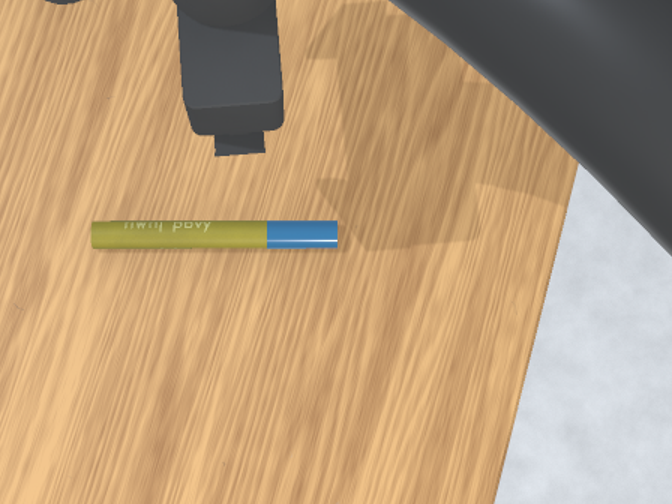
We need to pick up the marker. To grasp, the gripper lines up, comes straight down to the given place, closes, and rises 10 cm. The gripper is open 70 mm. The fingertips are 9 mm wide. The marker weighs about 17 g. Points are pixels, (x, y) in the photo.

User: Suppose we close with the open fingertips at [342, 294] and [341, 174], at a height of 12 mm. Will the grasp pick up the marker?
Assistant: No.
